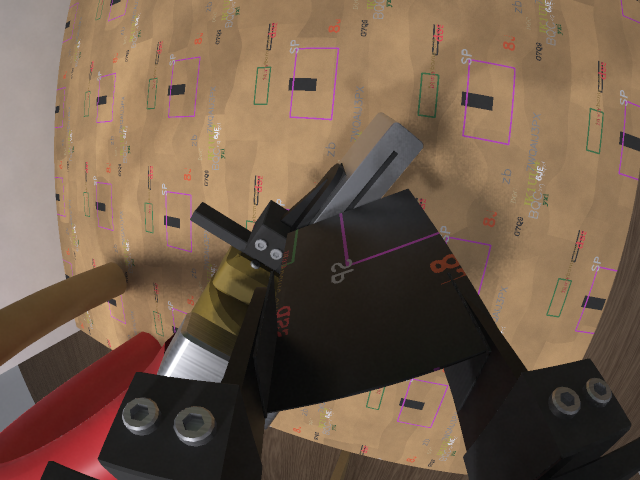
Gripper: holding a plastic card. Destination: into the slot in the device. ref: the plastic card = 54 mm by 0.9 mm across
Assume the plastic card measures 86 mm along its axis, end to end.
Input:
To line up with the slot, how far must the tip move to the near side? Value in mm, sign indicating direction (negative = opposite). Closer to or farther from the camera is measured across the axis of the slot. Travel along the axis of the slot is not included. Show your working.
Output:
Tip at x=347, y=211, slot at x=353, y=204
Gap along the axis ≈ 1.2 mm
Pushed straight in, it lands at x=347, y=210
Its miss has a component of 5.0 px to the far side
Scale that way ≈ 2.22 px/mm
Offset = 5.0 / 2.22 = 2.3 mm
Answer: 2.3
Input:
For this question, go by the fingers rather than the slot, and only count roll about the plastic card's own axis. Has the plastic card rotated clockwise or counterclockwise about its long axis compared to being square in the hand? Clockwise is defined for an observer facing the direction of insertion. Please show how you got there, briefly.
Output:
Across its tip, its midline runs from x=290, y=232 to x=405, y=190
Square in the fingers, that would run from x=285, y=210 to x=407, y=213
So it's rolled about 24° counterclockwise
Answer: counterclockwise
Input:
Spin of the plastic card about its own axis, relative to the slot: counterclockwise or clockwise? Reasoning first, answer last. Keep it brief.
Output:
Across its tip, its midline runs from x=290, y=232 to x=405, y=190
Matched to the slot, that would run from x=311, y=255 to x=386, y=163
So it's rolled about 32° clockwise
Answer: clockwise
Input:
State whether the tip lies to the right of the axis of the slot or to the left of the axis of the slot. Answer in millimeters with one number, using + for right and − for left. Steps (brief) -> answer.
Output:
Tip at x=347, y=211, slot at x=353, y=204
Gap along the axis ≈ 1.2 mm
Pushed straight in, it lands at x=347, y=210
Its miss has a component of 7.5 px left
Scale that way ≈ 2.41 px/mm
Offset = 7.5 / 2.41 = 3.1 mm
Answer: -3.1
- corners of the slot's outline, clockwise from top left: x=393, y=150, x=398, y=154, x=316, y=252, x=312, y=249
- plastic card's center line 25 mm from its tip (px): x=352, y=240
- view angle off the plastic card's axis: 24 deg
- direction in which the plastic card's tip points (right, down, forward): [0.00, -0.48, 0.88]
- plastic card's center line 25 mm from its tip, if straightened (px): x=352, y=240
